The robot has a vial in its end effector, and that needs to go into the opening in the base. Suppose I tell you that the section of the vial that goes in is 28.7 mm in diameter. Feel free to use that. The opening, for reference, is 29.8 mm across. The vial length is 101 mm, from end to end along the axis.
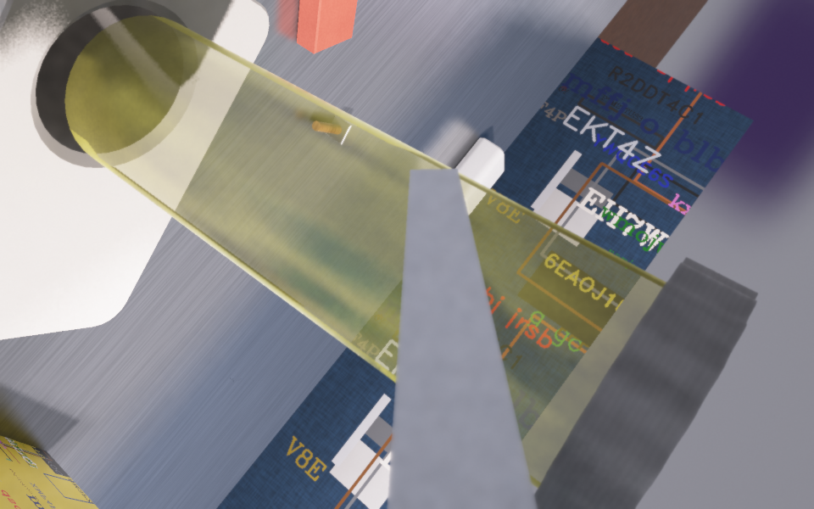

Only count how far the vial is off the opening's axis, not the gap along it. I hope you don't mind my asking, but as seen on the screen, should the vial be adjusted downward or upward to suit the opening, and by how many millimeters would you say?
Downward, 1.3 mm
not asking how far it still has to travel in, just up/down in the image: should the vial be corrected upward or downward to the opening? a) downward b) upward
a
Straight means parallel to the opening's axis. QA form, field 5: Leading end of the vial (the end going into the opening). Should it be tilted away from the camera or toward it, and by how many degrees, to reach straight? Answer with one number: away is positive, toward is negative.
-7°
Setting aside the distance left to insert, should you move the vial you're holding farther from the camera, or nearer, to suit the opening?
Farther
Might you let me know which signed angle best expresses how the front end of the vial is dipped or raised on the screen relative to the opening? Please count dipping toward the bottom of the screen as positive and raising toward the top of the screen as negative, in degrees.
+3°
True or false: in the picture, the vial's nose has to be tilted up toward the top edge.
True
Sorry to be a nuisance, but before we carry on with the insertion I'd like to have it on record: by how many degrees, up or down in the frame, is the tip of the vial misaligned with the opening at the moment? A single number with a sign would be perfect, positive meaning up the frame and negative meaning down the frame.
-3°
